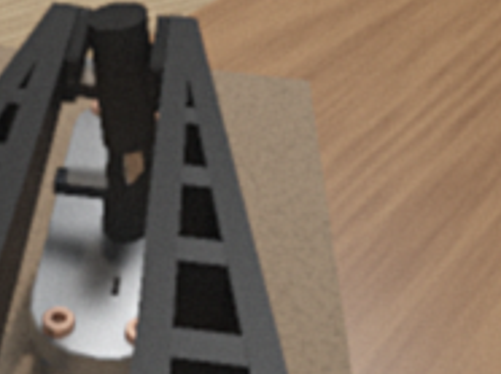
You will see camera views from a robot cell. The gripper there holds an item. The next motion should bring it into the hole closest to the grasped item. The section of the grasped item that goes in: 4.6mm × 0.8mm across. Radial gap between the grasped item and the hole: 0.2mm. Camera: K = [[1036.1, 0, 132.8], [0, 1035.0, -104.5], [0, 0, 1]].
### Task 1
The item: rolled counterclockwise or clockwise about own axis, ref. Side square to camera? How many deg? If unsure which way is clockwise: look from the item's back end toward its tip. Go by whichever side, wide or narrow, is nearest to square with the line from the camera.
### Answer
Hard to tell from this view: somewhere between 51 degrees clockwise and 18 degrees clockwise. I'd look again from closer, or from another side.

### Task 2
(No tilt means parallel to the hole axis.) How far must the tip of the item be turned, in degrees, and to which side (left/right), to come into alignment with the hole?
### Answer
10 degrees, left

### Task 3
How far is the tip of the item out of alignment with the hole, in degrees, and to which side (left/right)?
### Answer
10 degrees, right

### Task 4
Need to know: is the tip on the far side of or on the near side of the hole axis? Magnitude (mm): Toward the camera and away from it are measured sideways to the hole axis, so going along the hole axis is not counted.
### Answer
4.5 mm to the near side

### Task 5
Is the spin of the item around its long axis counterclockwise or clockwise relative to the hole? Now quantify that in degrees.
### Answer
Hard to tell from this view: somewhere between 46 degrees clockwise and 13 degrees clockwise. A closer look or another angle would help.

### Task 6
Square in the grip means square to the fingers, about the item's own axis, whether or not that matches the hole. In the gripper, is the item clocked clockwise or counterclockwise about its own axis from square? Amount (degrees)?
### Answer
Unclear from this view: probably between 41 degrees clockwise and 8 degrees clockwise. I'd look again from closer, or from another side.

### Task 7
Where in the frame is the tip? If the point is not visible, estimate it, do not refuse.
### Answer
x=134, y=175

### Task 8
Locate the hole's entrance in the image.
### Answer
x=116, y=285

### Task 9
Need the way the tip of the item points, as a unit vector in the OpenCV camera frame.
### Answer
[0.09, 0.94, 0.33]

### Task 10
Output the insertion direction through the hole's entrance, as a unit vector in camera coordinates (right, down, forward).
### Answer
[-0.08, 0.93, 0.35]

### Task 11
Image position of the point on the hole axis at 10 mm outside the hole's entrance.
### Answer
x=120, y=236

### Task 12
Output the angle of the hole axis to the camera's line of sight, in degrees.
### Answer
49

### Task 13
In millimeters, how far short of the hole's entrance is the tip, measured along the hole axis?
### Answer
25.2 mm

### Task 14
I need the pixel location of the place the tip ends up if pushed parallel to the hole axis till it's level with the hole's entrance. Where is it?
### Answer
x=122, y=305

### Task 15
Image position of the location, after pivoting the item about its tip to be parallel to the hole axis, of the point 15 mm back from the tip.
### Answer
x=142, y=91

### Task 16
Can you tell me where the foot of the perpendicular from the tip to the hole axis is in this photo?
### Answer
x=127, y=157
